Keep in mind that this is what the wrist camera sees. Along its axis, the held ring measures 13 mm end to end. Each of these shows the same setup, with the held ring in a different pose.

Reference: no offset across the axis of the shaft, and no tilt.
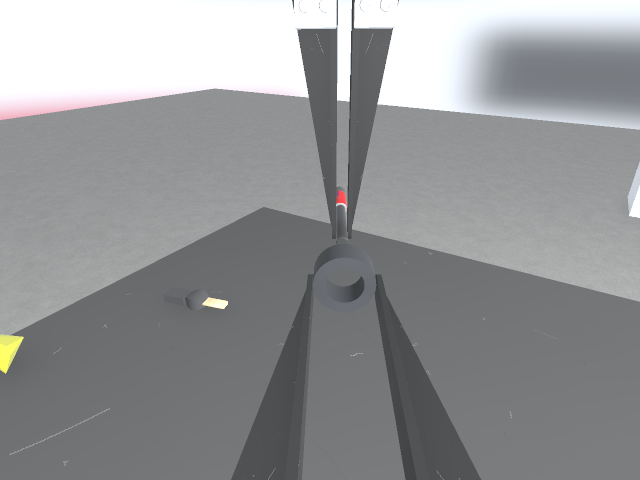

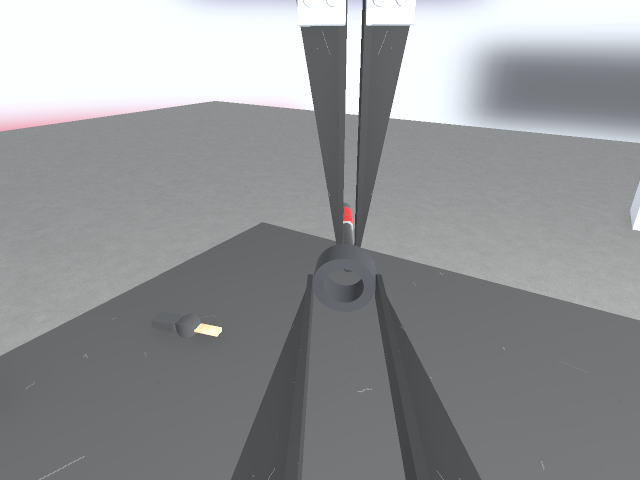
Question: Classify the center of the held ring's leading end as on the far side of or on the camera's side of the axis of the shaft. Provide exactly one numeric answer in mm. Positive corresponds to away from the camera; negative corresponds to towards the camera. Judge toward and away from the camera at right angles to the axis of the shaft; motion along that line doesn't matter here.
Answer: 0.0
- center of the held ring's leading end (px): (345, 269)
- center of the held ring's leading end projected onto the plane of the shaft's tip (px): (345, 267)
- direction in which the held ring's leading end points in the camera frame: [0.11, -0.46, 0.88]

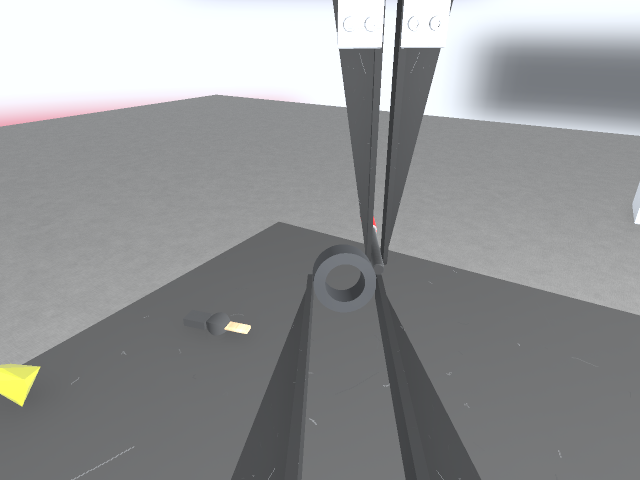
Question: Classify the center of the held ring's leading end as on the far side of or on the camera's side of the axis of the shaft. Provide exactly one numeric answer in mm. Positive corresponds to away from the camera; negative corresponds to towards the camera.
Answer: -8.3
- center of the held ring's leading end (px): (342, 272)
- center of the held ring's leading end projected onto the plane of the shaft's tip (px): (341, 259)
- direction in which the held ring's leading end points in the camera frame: [-0.05, -0.27, 0.96]
